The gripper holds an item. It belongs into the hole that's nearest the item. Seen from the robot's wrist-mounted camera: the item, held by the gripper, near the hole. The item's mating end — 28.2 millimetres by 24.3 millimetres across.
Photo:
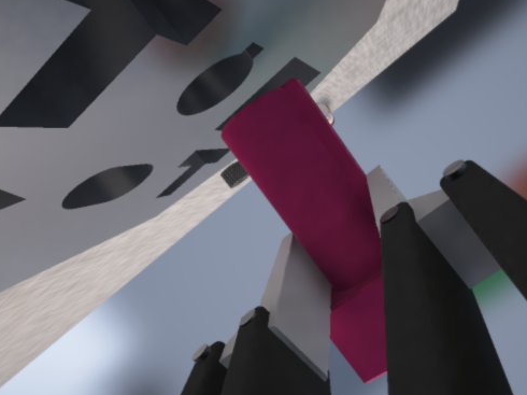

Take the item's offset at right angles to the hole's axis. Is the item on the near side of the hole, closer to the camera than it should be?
Yes

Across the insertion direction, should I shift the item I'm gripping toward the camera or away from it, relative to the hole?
I should shift it away from the camera.

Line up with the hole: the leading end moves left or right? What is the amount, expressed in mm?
Left, 4 mm

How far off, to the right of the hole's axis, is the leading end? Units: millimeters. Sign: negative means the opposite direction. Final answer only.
4

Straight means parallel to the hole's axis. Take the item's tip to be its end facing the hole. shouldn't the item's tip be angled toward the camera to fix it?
no

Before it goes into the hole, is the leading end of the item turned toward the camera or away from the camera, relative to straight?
toward
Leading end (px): (252, 110)
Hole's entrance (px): (216, 86)
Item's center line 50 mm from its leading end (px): (350, 245)
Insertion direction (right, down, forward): [-0.61, -0.79, -0.05]
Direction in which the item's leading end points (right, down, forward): [-0.58, -0.80, -0.16]
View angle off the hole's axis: 70°
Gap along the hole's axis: 12 mm
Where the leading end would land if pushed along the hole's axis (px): (226, 75)
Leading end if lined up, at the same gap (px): (242, 120)
